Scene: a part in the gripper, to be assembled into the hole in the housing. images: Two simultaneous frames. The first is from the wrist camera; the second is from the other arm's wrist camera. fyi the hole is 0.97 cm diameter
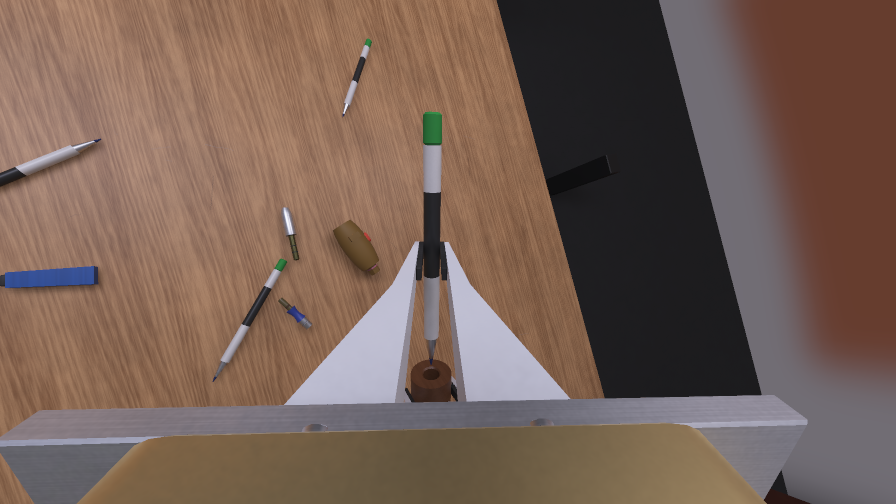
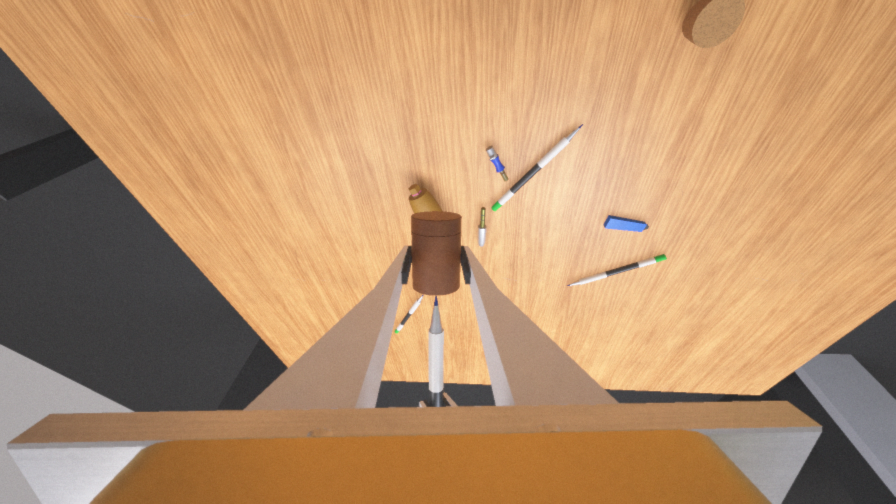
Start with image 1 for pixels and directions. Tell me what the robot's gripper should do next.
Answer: It's lined up and straight, so guide it straight in.
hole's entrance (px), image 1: (431, 373)
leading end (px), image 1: (431, 364)
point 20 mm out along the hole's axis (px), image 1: (431, 345)
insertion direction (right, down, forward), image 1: [-0.02, 0.94, 0.34]
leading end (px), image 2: (436, 296)
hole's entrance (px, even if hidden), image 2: (436, 285)
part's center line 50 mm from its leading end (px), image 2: (436, 375)
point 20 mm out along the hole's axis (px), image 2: (436, 319)
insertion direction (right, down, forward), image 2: [0.01, -0.95, -0.30]
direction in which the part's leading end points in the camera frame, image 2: [0.01, -0.95, -0.30]
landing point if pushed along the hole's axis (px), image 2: (436, 285)
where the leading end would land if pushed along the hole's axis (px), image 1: (431, 372)
